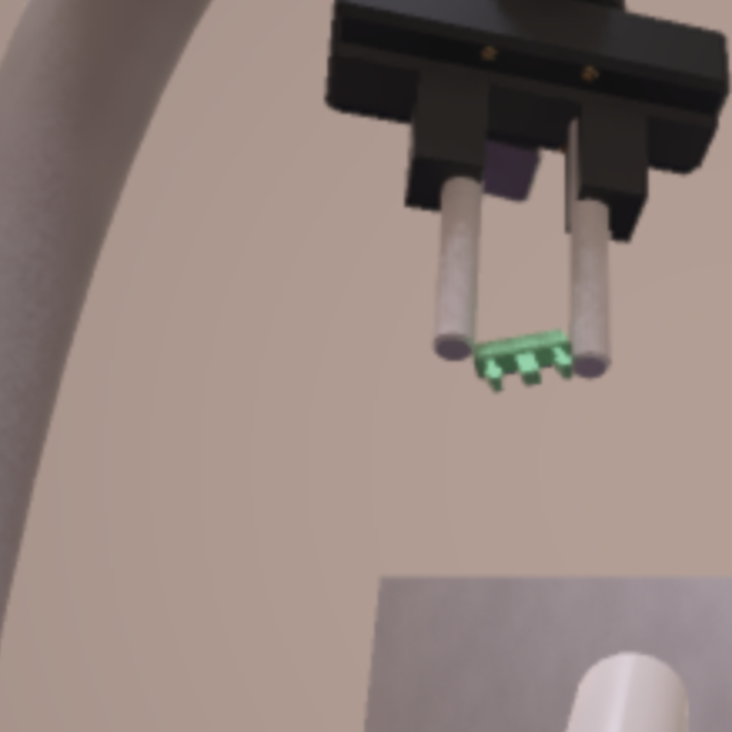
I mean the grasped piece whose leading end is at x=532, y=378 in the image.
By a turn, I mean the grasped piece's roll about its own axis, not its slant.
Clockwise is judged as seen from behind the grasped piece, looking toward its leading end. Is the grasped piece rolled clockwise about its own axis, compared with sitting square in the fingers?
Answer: Yes
